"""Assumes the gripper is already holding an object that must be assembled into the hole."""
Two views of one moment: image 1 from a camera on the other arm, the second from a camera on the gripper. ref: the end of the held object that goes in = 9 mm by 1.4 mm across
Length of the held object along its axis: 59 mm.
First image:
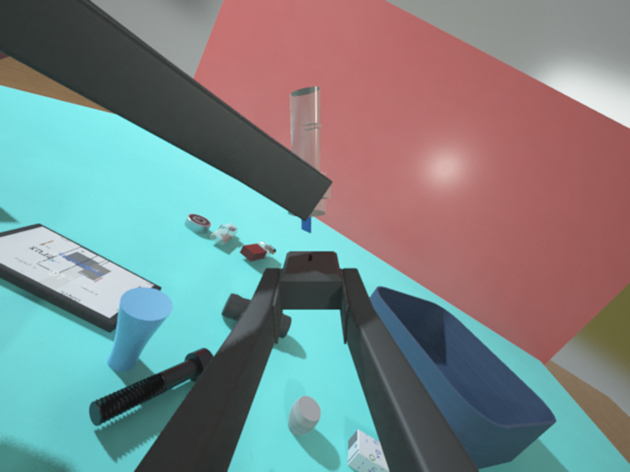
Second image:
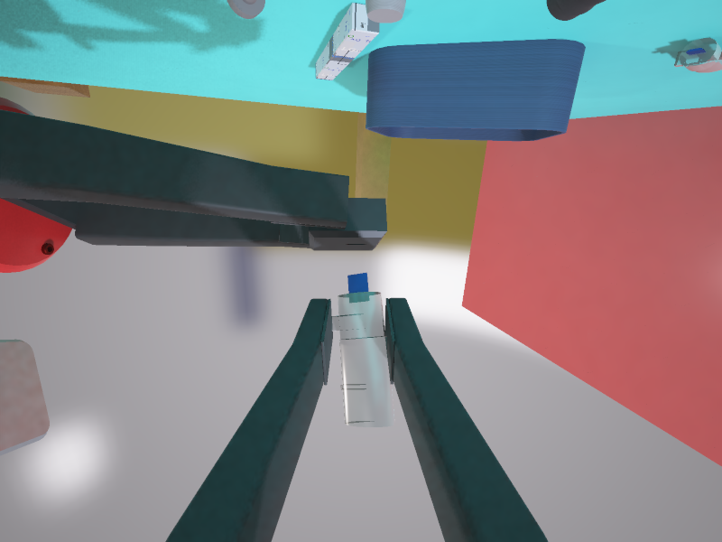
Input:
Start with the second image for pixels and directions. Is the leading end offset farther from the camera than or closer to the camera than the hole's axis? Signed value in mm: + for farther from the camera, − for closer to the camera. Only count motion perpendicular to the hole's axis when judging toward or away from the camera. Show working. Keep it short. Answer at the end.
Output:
The second image: leading end at (357, 274), hole at (356, 244)
The first image: leading end at (307, 231), hole at (310, 257)
Let g be the gap along the axis, d the offset away from the second image's camera, and s the offset to the right in the second image
s ≈ 0.3 mm
In the second image it looks 12.5 mm out along the axis: 0.97 g + 0.26 d = 12.5
In the first image it looks -1.5 mm across the axis (right is positive): 0.99 d - 0.11 s = -1.5
Solving: g = 13.3 mm, d = -1.5 mm
Final answer: -1.5

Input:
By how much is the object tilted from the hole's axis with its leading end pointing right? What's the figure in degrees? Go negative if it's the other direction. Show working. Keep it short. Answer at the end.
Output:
Leading end at (357, 274)
50 mm back along its center line: (367, 398)
If it were straight, that would be at (362, 399)
The difference has a component of 5.2 px right
At about 2.54 px/mm, that's 5.2 / 2.54 = 2.0 mm
Its rear end leans asin(2.0 / 50) = 2° that way, so its leading end points left
Final answer: -2

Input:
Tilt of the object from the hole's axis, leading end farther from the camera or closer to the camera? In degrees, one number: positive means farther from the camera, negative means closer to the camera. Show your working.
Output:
If it were straight, the object would be seen about 80° from end-on
It's seen about 80° from end-on
Its rear end leans 80 - 80 = 0°
Final answer: 0

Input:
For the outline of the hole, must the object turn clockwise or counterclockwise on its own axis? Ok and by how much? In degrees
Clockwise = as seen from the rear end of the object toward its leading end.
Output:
31 degrees clockwise
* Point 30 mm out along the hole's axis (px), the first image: (309, 195)
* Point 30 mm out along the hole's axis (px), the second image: (358, 314)
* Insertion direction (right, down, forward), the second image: [-0.04, -0.98, 0.18]
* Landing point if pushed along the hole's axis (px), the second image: (356, 243)
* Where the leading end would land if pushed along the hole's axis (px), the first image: (307, 257)
